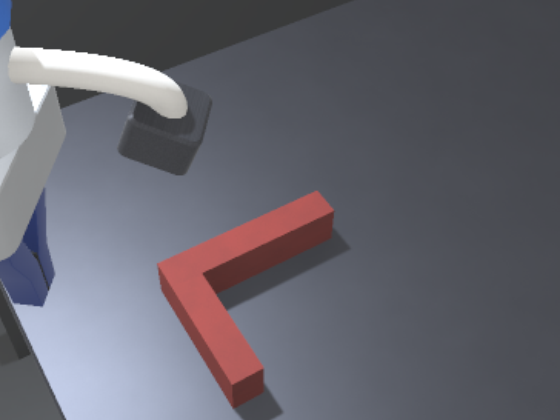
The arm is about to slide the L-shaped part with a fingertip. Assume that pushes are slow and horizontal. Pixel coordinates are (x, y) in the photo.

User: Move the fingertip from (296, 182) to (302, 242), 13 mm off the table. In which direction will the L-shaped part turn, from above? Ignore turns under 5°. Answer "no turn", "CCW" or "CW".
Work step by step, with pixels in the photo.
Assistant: In the photo, it goes mostly down.
The center of mass is at (237, 282).
The push's line passes right of the center of mass.
Pushing down, right of the center of mass, turns it clockwise.
Answer: CW
